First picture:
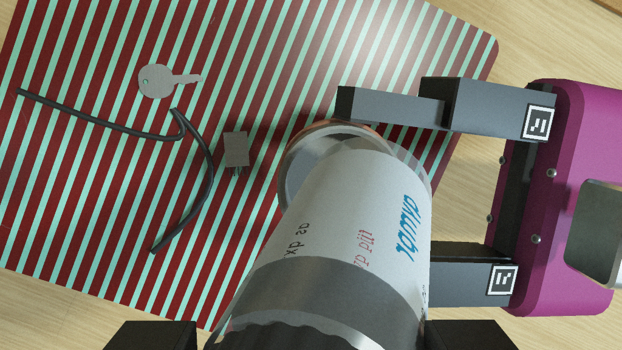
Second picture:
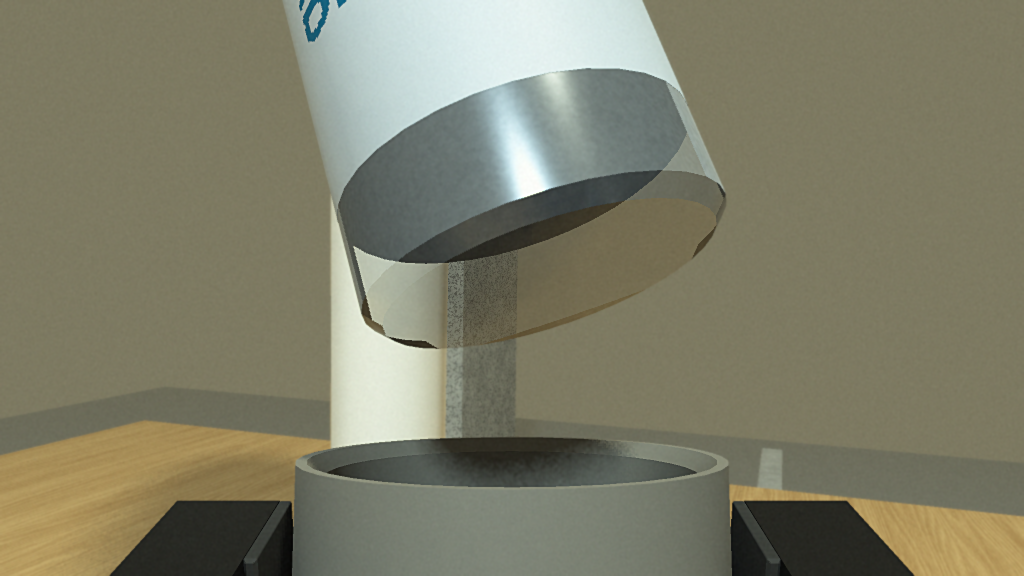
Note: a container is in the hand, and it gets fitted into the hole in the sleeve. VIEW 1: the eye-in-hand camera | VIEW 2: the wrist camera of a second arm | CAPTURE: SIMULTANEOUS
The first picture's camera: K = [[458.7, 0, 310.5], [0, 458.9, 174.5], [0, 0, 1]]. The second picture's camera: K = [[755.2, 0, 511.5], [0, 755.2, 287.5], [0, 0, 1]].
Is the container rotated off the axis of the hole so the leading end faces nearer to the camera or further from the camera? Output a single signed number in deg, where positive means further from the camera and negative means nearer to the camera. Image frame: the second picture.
-12
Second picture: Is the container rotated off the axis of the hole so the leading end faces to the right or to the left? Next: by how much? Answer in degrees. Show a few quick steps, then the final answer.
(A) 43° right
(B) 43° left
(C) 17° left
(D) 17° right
Leading end at (551, 284)
30 mm back along its center line: (482, 82)
If it were straight, that would be at (550, 48)
The difference has a component of 68.3 px to the left
At about 7.69 px/mm, that's 68.3 / 7.69 = 8.9 mm
Its tail end leans asin(8.9 / 30) = 17° that way, so its leading end points to the right
=> D
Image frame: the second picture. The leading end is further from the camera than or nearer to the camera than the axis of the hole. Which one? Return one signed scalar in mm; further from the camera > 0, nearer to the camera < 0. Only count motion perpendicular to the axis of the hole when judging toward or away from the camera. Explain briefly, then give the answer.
The second picture: leading end at (551, 284), hole at (512, 455)
The first picture: leading end at (369, 192), hole at (341, 189)
Let g be the gap along the axis, d the offset away from the second picture's camera, and s the offset to the right in the second picture
s ≈ 5.0 mm
In the second picture it looks 20.3 mm out along the axis: 0.99 g + 0.11 d = 20.3
In the first picture it looks 9.7 mm across the axis (right is positive): -0.88 d + 0.47 s = 9.7
Solving: g = 21.4 mm, d = -8.4 mm
=> -8.4
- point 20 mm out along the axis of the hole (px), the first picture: (344, 200)
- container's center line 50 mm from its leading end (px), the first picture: (344, 271)
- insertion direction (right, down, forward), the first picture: [0.00, -0.17, 0.99]
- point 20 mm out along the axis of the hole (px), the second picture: (512, 302)
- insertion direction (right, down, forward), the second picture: [0.00, 0.99, -0.10]
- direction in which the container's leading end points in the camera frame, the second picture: [0.29, 0.91, -0.31]
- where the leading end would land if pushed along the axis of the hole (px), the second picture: (552, 464)
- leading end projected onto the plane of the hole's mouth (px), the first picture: (362, 181)
